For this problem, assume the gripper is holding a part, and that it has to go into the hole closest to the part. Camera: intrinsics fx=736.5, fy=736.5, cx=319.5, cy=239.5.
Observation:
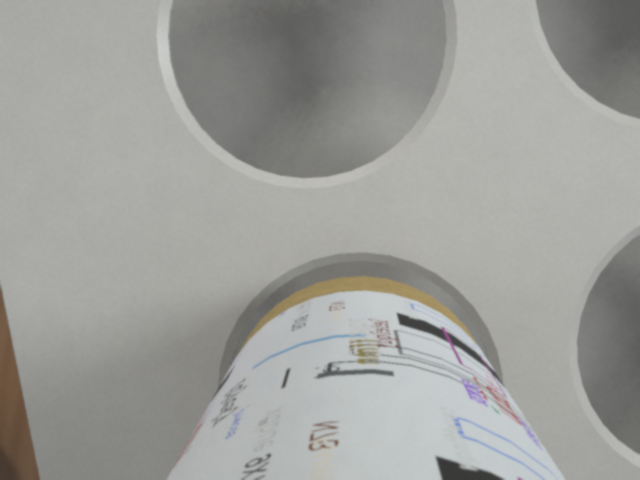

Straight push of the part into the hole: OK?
Yes. It's lined up and straight, so guide it straight in.
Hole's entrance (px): (359, 393)
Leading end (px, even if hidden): (359, 402)
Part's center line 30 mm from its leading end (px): (361, 466)
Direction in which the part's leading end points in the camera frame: [0.04, -0.12, 0.99]
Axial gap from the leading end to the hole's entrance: 10.1 mm
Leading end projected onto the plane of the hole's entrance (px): (359, 386)
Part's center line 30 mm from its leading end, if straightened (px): (361, 466)
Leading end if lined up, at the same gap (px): (359, 410)
